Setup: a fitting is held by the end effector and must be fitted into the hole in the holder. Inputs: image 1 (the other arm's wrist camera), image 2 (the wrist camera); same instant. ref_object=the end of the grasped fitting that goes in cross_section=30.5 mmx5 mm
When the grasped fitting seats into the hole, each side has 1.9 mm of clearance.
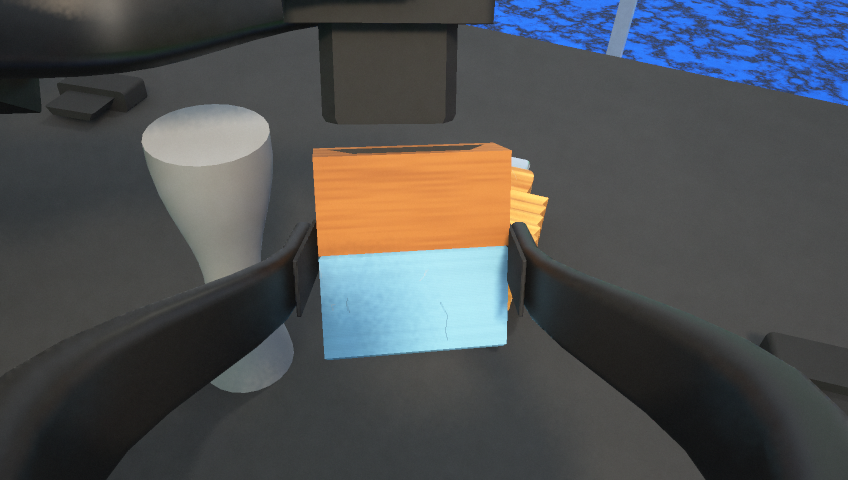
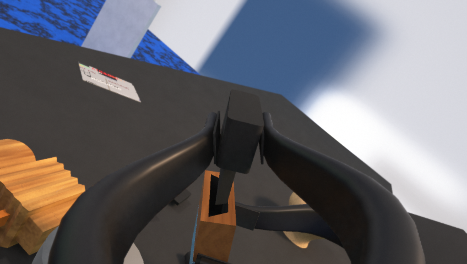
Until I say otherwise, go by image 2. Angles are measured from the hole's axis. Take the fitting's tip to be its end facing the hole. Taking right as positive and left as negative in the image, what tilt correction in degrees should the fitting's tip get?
3°
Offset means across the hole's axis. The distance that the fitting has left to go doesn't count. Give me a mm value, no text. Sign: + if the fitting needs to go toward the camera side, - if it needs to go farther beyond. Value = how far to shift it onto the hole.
-4
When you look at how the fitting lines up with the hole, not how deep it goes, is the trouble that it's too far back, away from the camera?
No
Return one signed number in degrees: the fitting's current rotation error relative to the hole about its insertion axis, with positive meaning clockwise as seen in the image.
3
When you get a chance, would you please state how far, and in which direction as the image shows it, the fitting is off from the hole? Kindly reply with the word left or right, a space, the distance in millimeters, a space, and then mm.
right 1 mm
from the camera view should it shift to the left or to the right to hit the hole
to the left
